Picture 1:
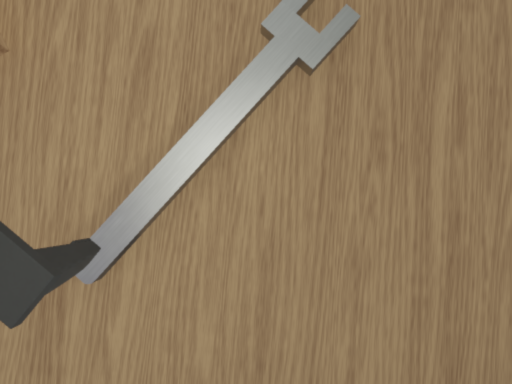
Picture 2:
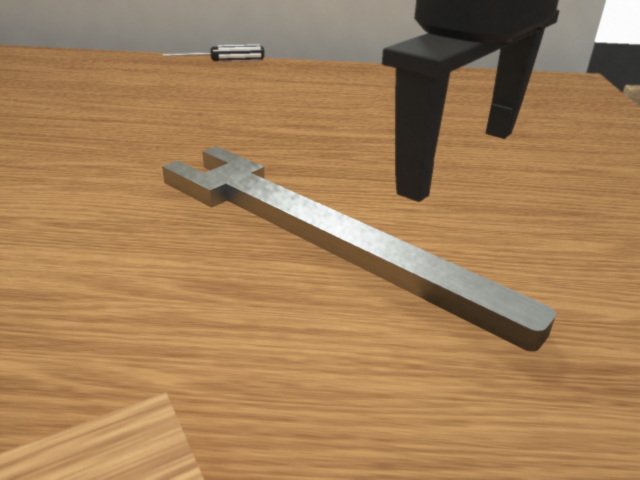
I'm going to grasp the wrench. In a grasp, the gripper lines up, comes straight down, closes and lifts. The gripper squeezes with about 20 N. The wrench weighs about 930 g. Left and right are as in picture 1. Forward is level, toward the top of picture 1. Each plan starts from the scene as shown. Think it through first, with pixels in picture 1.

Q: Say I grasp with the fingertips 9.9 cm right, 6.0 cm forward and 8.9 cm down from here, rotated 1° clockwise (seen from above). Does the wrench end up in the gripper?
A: Open fingertips: (192, 94) and (268, 157)
Their height above the table: 0.7 cm
Way in: clear.
The fingers overlap it by 0.7 cm from their tips.
Width at the pads: 2.4 cm
Once gripped, the pads press on it head-on.
Weight: about 930 g
Center of mass: (221, 121), 0.3 cm horizontally from the middle of where it's gripped
The pads can hold that.
Answer: Yes

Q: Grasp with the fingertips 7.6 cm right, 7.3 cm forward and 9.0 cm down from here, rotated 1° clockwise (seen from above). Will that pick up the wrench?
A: Open fingertips: (163, 77) and (239, 140)
Their height above the table: 0.7 cm
Way in: clear.
The fingers overlap it by 0.7 cm from their tips.
Width at the pads: 2.4 cm
Once gripped, the pads press on it head-on.
Weight: about 930 g
Center of mass: (221, 121), 0.2 cm horizontally from the middle of where it's gripped
The pads can hold that.
Answer: Yes

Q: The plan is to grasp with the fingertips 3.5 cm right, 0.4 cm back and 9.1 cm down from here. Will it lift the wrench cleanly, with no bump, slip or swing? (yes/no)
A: Open fingertips: (111, 174) and (188, 238)
Their height above the table: 0.6 cm
Way in: clear.
The fingers overlap it by 0.8 cm from their tips.
Width at the pads: 2.5 cm
Once gripped, the pads press on it head-on.
Weight: about 930 g
Center of mass: (221, 121), 8.8 cm horizontally from the middle of where it's gripped
That's more twist than the pads can resist.
Answer: no
